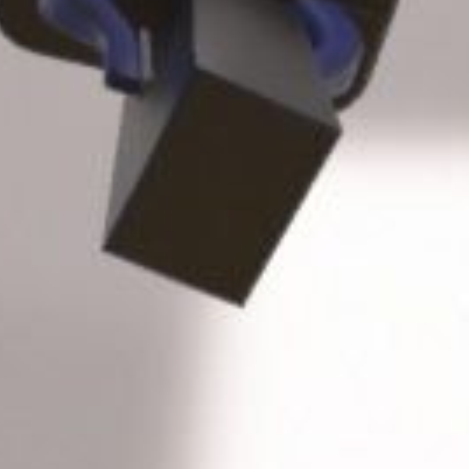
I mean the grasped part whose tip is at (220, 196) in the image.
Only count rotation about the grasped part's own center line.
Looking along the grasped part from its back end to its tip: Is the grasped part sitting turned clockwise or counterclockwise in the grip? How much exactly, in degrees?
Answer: 9.7° counterclockwise
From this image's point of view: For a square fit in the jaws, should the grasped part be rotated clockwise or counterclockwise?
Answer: counterclockwise
